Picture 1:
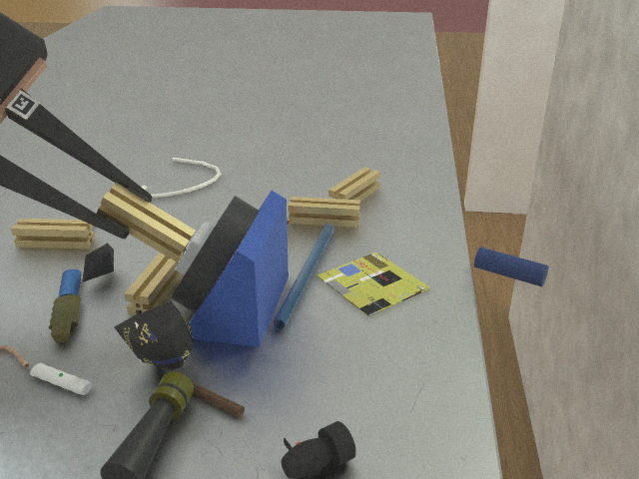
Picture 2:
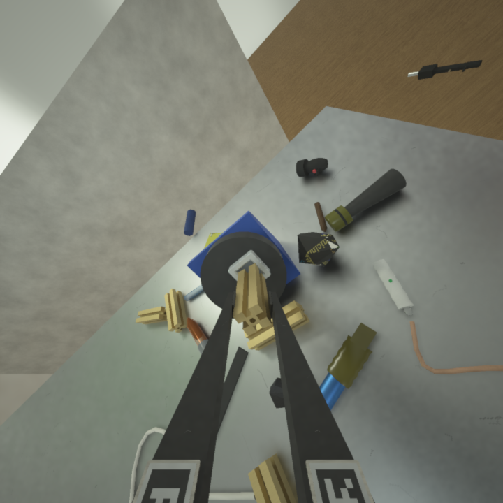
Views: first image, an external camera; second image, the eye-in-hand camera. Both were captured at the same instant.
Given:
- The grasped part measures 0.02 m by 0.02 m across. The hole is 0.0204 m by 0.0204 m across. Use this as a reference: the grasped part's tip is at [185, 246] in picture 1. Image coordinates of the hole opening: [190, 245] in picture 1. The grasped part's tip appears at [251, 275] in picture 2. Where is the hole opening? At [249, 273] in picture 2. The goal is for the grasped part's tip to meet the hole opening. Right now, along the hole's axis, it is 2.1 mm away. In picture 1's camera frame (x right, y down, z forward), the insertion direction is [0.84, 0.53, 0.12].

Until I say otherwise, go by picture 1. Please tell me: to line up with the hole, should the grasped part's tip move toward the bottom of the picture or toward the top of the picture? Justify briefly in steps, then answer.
Tip at [185, 246], hole at [190, 245]
Gap along the axis ≈ 2.1 mm
Pushed straight in, it lands at [188, 247]
Its miss has a component of 3.1 px toward the bottom of the picture
Scale that way ≈ 1.31 px/mm
Offset = 3.1 / 1.31 = 2.4 mm
Answer: up
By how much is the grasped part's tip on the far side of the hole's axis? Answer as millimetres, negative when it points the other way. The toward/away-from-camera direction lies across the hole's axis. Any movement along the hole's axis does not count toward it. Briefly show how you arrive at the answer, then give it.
Picture 1: tip at [185, 246], hole at [190, 245]
Picture 2: tip at [251, 275], hole at [249, 273]
Let g be the gap along the axis, d the offset away from picture 1's camera, and s the offset downward in picture 1
s ≈ 2.4 mm
In picture 1 it looks 2.1 mm out along the axis: 1.0 g - 0.03 d = 2.1
In picture 2 it looks 2.3 mm out along the axis: 0.45 g + 0.88 d + 0.17 s = 2.3
Solving: g = 2.1 mm, d = 1.1 mm
Answer: 1.1
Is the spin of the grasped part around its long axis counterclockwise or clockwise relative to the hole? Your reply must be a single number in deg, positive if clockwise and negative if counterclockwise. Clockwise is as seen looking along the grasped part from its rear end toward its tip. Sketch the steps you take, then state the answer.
Across its tip, its midline runs from [180, 254] to [191, 238]
Matched to the hole, that would run from [181, 252] to [190, 239]
So it's rolled about 9° clockwise
Answer: 9
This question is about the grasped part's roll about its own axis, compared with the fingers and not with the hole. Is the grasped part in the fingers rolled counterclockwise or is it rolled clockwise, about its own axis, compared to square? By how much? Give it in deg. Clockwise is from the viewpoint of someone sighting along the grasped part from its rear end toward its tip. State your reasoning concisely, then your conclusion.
Across its tip, its midline runs from [180, 254] to [191, 238]
Square in the fingers, that would run from [179, 257] to [192, 235]
So it's rolled about 31° counterclockwise
Answer: counterclockwise, 31°
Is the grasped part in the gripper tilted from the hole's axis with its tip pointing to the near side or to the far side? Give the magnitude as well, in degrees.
0°
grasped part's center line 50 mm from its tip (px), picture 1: [128, 211]
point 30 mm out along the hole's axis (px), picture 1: [155, 224]
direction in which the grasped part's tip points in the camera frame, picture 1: [0.84, 0.52, 0.12]
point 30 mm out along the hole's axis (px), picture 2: [249, 288]
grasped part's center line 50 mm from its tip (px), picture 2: [252, 304]
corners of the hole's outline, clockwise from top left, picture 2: [235, 272], [250, 260], [263, 274], [248, 285]
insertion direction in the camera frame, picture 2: [0.00, -0.35, 0.94]
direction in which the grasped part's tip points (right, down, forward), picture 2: [-0.01, -0.35, 0.94]
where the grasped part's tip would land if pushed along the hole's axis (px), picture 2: [251, 274]
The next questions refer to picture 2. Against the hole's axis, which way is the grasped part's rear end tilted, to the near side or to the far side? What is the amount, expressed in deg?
0°
